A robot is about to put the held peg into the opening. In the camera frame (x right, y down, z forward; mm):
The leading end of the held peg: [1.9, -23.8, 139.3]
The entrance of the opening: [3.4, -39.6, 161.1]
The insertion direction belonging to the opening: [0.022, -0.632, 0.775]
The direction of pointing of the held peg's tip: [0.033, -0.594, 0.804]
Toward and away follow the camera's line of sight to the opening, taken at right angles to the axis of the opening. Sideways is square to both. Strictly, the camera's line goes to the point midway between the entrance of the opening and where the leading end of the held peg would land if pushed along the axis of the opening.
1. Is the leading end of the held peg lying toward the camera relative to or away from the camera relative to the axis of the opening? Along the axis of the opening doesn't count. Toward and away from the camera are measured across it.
Toward

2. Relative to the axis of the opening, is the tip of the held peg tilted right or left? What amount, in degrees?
1° right

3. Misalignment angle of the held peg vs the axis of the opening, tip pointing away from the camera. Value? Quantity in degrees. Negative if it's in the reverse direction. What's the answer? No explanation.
3

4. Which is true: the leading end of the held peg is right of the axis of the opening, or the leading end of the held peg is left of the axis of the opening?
Left
